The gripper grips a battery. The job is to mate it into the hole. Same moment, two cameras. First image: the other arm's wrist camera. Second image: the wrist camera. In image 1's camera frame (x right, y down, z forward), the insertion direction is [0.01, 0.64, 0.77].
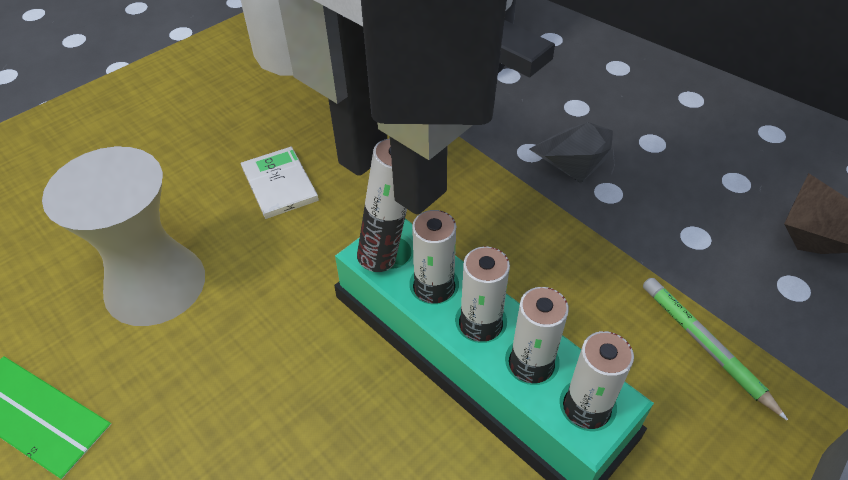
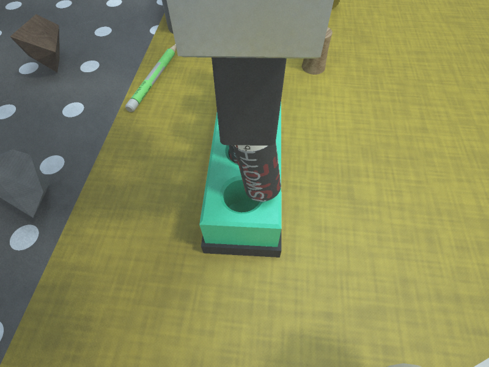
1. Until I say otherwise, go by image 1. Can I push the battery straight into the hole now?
Not yet. Tilt the battery's tail end 11 degrees left, pivoting on its tip. Move the battery 0.0072 m right and 0.0078 m farther from the camera. Then slide it straight in.
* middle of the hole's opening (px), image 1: (390, 249)
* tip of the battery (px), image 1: (376, 257)
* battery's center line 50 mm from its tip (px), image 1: (391, 180)
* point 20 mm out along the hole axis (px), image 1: (388, 222)
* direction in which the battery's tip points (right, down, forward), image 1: [-0.17, 0.66, 0.73]
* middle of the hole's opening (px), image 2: (242, 193)
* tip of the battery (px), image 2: (262, 187)
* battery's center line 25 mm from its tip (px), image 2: (256, 152)
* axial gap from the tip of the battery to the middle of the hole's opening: 0.0051 m
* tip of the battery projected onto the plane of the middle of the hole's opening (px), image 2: (262, 192)
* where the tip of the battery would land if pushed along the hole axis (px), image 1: (376, 264)

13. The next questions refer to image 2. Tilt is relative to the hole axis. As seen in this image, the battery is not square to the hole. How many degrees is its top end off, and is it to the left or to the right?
9 degrees, to the left

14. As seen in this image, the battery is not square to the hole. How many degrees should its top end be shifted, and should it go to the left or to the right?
9 degrees, to the right
